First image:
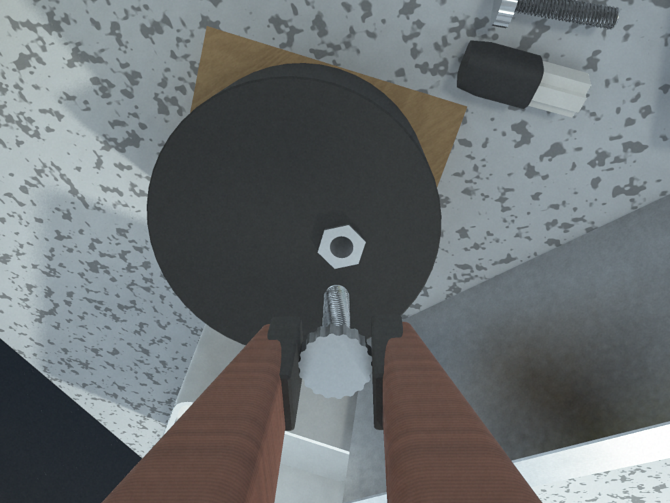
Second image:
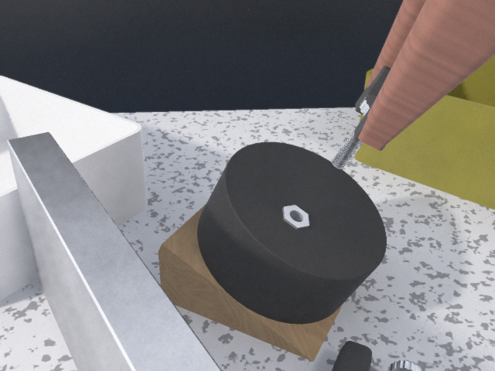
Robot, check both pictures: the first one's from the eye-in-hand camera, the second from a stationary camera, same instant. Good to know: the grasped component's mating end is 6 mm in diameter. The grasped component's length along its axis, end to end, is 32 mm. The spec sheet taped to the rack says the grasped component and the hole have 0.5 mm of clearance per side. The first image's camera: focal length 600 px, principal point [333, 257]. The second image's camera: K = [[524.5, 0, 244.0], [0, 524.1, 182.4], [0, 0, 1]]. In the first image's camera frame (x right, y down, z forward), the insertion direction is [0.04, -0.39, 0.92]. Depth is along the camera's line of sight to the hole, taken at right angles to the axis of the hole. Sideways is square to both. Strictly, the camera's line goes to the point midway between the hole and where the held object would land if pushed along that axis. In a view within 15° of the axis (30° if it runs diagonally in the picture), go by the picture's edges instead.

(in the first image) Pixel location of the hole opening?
[341, 247]
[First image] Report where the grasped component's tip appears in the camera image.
[336, 295]
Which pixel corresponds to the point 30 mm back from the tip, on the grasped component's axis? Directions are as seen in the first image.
[335, 361]
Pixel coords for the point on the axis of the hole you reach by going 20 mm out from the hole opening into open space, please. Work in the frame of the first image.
[339, 275]
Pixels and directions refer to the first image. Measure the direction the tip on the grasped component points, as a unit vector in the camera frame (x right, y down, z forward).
[0.01, -0.37, 0.93]
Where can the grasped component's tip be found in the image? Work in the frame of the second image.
[337, 164]
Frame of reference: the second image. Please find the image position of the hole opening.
[296, 216]
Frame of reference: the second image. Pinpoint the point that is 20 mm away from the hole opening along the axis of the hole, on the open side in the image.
[317, 186]
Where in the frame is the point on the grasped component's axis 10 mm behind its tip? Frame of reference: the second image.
[350, 147]
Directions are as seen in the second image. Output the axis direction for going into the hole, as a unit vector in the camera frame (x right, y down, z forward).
[-0.39, 0.68, 0.62]
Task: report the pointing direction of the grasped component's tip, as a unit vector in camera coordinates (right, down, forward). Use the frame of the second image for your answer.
[-0.41, 0.65, 0.64]
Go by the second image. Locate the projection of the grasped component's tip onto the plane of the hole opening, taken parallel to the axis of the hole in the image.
[299, 217]
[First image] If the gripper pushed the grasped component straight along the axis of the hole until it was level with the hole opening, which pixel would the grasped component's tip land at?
[340, 242]
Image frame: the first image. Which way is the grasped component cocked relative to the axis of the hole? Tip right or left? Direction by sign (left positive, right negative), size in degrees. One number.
2
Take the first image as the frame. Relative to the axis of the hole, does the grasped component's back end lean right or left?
right
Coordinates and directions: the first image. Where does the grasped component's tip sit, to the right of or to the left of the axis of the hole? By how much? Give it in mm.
left, 0.3 mm
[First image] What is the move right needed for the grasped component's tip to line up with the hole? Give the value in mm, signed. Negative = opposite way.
0.3
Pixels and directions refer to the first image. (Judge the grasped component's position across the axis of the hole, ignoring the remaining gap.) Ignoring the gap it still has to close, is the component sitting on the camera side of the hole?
Yes
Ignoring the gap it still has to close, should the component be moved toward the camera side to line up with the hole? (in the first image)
No
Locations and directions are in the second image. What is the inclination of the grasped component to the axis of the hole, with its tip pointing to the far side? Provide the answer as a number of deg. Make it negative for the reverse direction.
1
